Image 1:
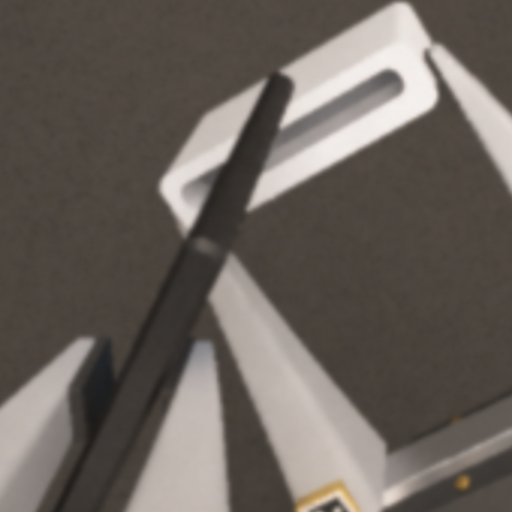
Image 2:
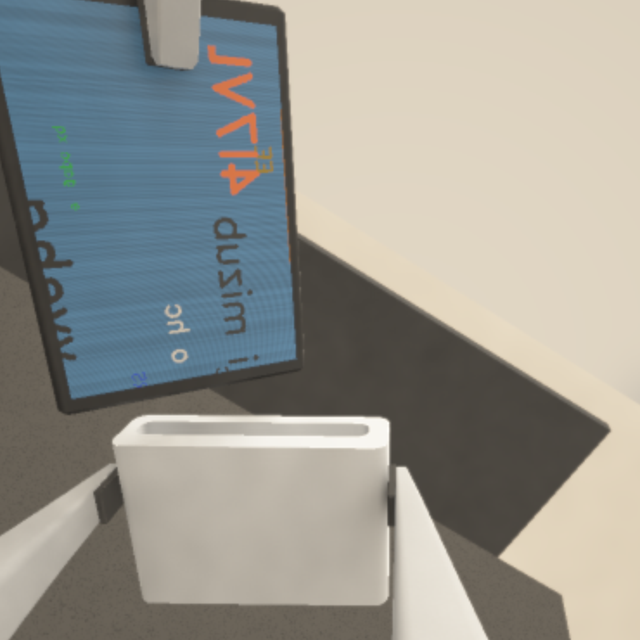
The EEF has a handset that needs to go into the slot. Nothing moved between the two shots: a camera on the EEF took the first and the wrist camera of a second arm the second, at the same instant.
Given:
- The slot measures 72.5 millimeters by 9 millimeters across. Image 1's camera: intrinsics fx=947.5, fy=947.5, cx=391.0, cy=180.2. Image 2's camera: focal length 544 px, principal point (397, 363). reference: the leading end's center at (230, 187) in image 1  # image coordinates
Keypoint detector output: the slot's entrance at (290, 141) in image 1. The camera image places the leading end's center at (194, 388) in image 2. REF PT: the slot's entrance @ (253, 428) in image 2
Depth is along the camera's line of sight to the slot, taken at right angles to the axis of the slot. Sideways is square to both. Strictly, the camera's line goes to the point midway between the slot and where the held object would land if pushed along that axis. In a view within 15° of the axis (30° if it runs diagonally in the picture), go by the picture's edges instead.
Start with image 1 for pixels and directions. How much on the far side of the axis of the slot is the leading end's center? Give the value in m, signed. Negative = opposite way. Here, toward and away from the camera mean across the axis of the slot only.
0.014

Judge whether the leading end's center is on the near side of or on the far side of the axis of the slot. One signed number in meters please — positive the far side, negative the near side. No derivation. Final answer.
0.014

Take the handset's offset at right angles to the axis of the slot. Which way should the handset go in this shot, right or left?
It should go right.

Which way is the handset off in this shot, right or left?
It's off to the left.

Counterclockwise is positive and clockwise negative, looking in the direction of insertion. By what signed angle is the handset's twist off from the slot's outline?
+32°

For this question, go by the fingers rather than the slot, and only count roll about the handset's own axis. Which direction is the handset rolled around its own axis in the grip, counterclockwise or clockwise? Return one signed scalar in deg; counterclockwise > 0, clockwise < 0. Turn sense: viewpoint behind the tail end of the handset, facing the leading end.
-26
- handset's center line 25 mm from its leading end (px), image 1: (213, 224)
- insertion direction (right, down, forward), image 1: [0.01, -0.36, 0.93]
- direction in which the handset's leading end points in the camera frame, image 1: [0.01, -0.36, 0.93]
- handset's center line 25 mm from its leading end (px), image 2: (183, 308)
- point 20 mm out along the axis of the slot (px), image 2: (248, 369)
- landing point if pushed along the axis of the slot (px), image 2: (199, 427)
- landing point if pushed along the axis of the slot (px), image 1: (238, 169)

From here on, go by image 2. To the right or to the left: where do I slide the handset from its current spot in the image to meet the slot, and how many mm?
To the right, 16 mm

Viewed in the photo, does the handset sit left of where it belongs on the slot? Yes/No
Yes

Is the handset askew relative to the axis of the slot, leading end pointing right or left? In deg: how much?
0 deg
